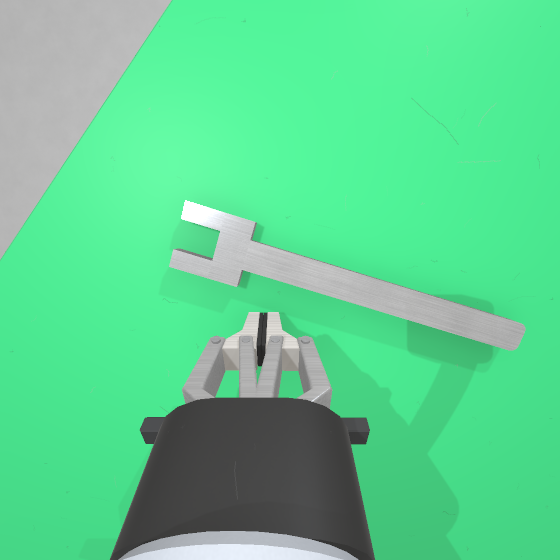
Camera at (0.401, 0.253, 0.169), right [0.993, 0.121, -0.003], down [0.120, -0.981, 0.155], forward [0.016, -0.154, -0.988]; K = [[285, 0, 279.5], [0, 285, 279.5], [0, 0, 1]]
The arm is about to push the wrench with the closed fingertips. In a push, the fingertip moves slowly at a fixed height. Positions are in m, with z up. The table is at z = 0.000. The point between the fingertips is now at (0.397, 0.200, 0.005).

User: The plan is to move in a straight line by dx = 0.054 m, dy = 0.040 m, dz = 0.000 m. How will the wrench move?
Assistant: It slides along with almost no turn.

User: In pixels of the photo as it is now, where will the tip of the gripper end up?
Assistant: (364, 267)

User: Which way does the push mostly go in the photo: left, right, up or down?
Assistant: right
